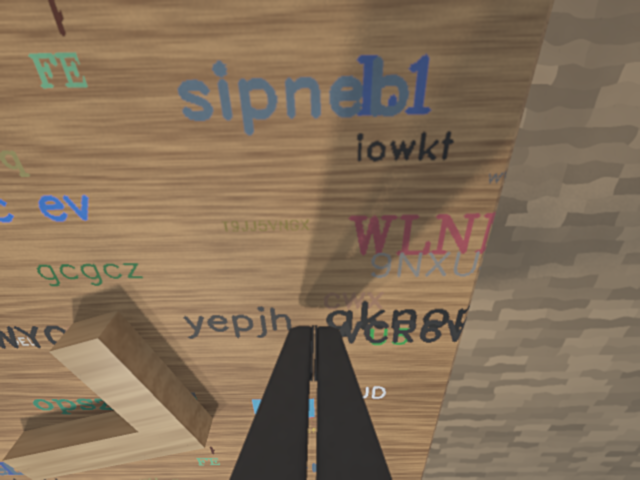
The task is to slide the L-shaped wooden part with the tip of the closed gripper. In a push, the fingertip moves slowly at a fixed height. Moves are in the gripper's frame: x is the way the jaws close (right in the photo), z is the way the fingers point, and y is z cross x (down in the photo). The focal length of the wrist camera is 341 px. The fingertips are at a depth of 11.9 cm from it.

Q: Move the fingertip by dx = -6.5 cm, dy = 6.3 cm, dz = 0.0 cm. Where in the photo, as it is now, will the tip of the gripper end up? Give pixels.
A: (164, 427)

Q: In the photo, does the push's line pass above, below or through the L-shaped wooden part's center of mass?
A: Below it

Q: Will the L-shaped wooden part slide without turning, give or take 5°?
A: No

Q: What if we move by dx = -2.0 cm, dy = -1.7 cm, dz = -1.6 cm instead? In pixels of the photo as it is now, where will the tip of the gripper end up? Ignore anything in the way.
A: (242, 327)

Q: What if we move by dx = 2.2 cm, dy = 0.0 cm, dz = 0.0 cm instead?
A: (377, 330)
